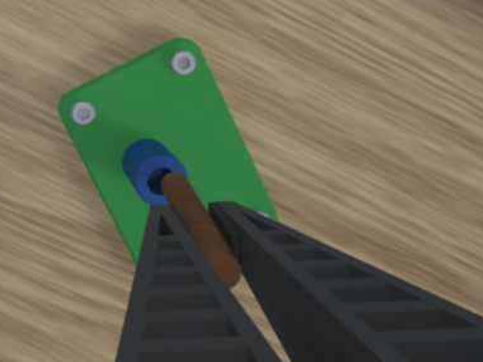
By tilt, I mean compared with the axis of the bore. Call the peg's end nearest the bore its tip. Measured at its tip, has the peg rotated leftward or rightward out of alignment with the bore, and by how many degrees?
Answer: Rightward, 5°
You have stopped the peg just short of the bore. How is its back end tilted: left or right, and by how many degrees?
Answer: Left, 5°
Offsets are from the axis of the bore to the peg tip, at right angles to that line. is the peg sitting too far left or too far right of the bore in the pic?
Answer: too far right
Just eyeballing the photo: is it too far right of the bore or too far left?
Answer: It's too far right.
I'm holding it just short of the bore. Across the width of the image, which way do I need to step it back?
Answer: To the left.
